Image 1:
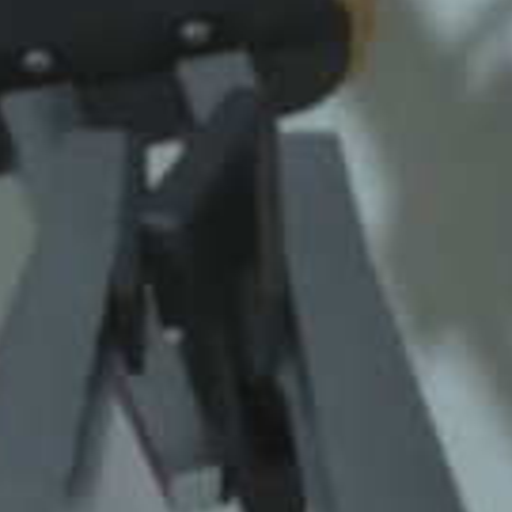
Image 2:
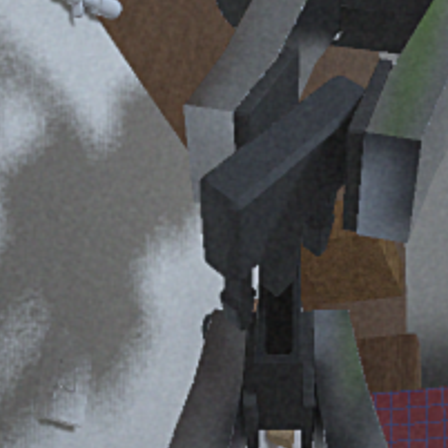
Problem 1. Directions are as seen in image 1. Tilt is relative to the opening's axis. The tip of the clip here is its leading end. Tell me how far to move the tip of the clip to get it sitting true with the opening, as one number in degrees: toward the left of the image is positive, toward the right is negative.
8°
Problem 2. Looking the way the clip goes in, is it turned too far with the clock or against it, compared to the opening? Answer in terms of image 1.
With it
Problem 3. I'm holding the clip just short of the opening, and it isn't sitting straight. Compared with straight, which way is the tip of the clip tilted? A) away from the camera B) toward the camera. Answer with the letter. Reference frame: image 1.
B
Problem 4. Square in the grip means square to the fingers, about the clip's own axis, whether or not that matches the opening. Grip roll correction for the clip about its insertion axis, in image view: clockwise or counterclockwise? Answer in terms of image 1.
counterclockwise
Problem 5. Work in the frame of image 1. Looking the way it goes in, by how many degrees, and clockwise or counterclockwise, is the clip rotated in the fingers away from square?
It's rotated 23° clockwise away from square.
